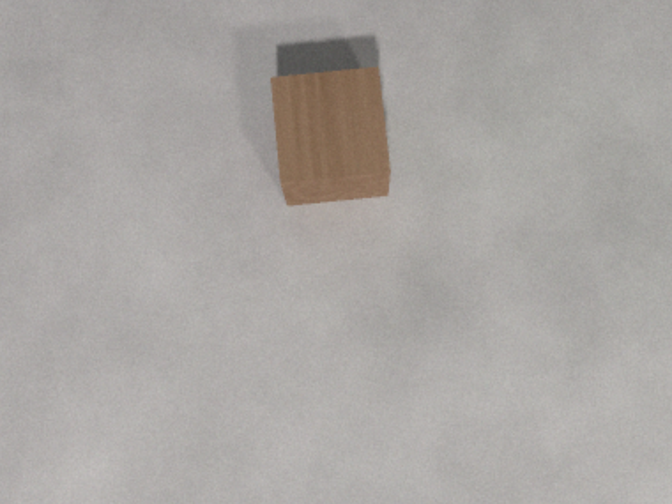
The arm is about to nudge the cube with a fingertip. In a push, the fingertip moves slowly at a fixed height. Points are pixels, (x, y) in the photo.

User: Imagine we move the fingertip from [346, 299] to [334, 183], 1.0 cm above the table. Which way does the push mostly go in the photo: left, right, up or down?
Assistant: up

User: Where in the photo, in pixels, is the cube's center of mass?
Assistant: [331, 138]

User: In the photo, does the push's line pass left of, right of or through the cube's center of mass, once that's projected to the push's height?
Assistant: Through it

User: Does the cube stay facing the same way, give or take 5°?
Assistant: Yes
